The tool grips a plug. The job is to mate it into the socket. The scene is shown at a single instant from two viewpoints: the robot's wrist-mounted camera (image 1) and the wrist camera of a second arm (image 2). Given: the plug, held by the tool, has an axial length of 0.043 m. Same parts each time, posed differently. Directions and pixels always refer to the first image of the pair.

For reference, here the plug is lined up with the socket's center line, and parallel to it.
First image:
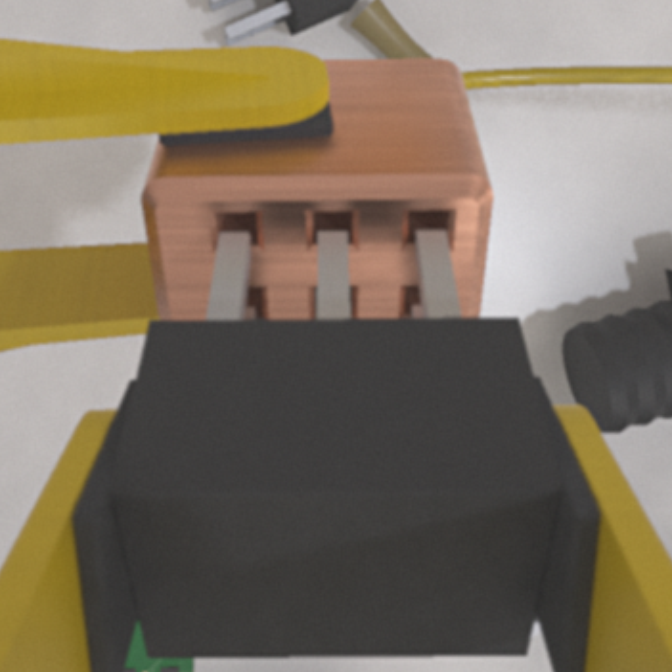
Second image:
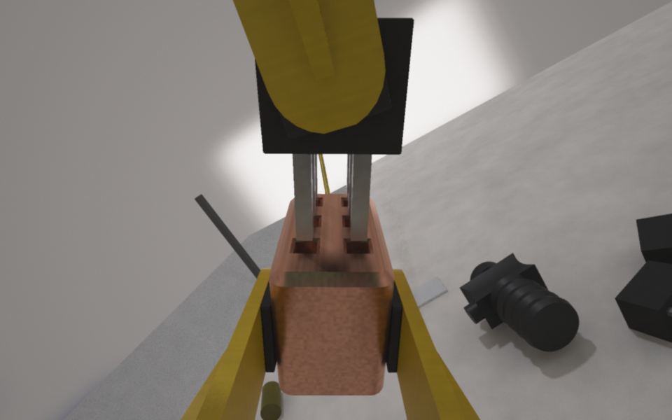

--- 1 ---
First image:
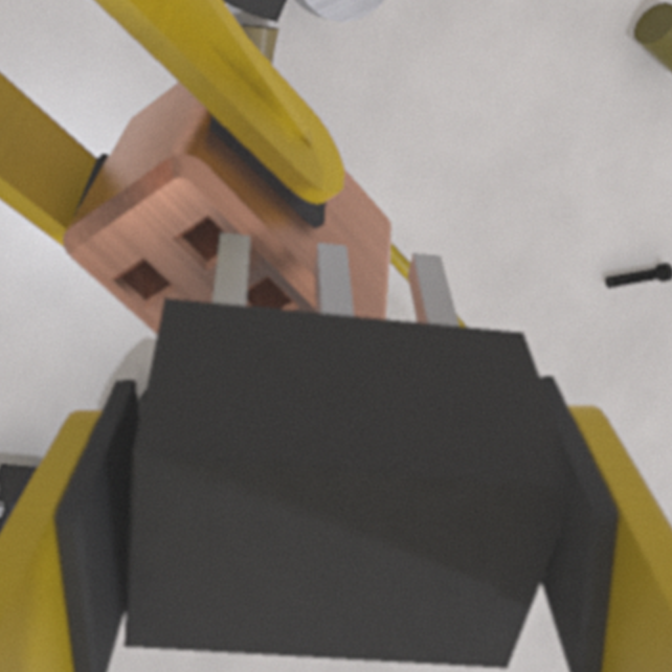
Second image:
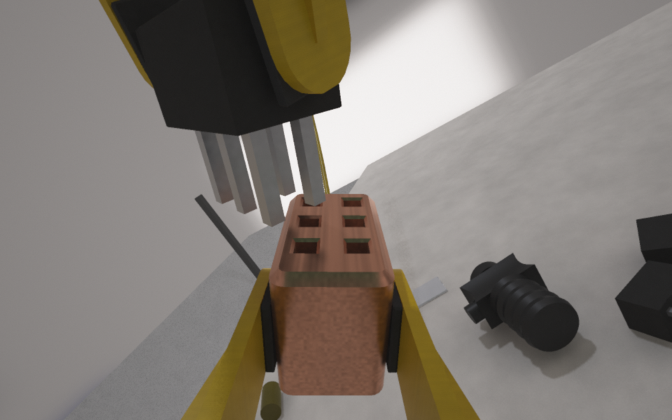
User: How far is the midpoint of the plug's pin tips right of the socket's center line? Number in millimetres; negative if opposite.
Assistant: 11.0
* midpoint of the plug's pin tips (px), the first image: x=323, y=295
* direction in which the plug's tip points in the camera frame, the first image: [-0.04, -0.51, 0.86]
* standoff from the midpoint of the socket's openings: 5.3 mm
